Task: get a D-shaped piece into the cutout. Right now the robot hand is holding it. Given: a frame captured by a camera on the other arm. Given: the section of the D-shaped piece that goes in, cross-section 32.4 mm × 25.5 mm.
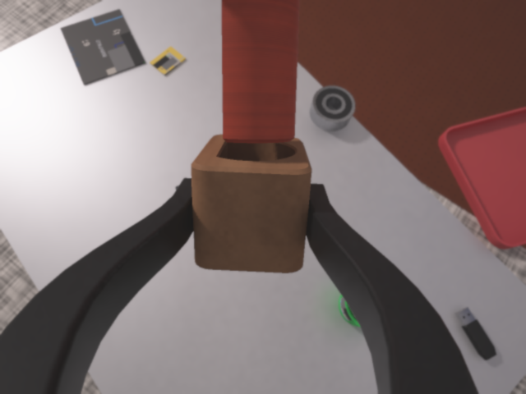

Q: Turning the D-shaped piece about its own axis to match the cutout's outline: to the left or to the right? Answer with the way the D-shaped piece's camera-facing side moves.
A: Left
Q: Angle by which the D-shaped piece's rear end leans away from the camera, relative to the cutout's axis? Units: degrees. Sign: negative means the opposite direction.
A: 9
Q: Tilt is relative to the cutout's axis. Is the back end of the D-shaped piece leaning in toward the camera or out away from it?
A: away
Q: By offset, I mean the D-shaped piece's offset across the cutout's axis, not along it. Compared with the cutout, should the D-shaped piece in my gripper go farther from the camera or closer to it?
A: It should go farther from the camera.
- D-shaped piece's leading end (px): (249, 139)
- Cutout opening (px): (250, 148)
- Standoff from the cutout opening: 4 mm
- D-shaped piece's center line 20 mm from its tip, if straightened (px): (251, 82)
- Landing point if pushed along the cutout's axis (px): (249, 150)
